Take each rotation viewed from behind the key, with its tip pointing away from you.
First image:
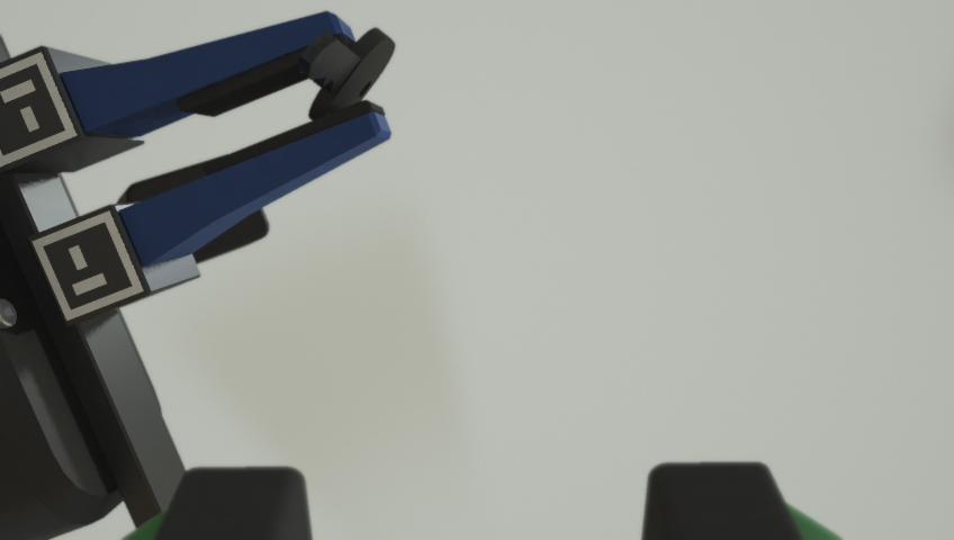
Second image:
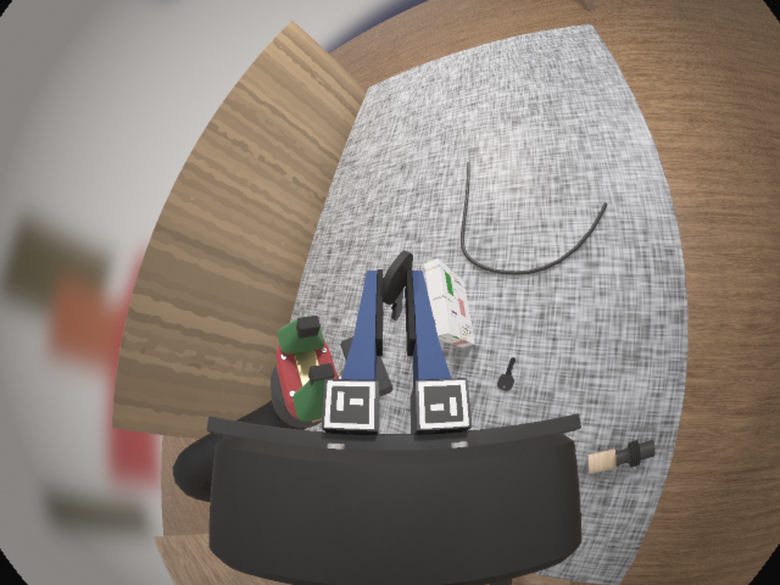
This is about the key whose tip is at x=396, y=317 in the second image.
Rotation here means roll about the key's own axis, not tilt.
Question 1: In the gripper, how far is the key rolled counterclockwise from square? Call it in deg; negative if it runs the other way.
-30.9
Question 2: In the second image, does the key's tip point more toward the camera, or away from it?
away
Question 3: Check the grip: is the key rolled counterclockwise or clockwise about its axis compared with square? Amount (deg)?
clockwise, 30.9 degrees
